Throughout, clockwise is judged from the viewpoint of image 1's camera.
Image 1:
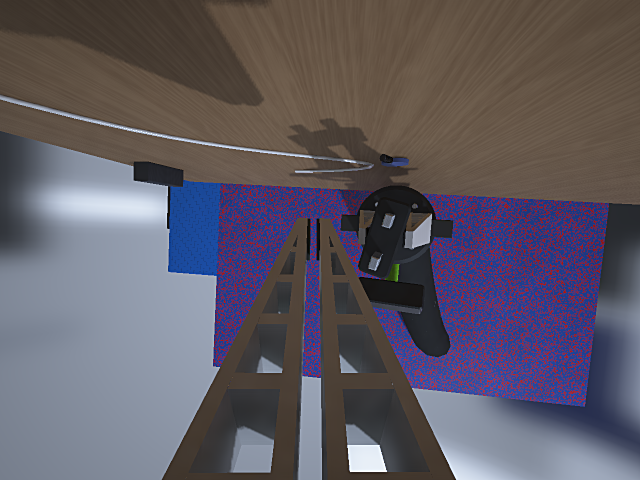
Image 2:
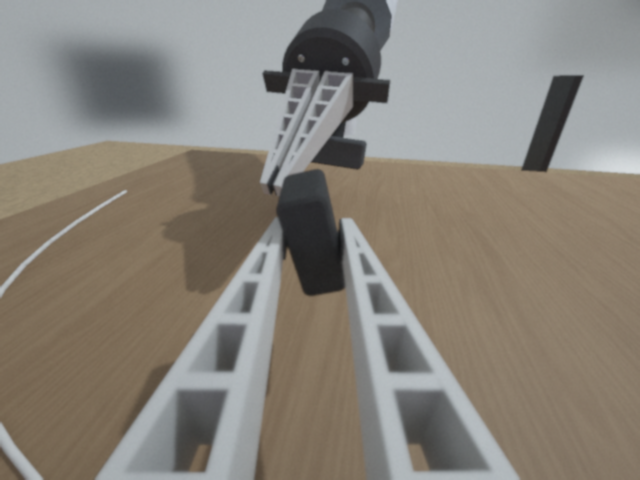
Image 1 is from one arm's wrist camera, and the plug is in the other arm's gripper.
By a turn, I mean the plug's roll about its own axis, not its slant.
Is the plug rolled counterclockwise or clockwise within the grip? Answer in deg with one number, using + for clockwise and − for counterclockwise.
14

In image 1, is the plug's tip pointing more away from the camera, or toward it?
toward

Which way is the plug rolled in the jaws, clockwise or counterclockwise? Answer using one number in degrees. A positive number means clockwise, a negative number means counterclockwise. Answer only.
14
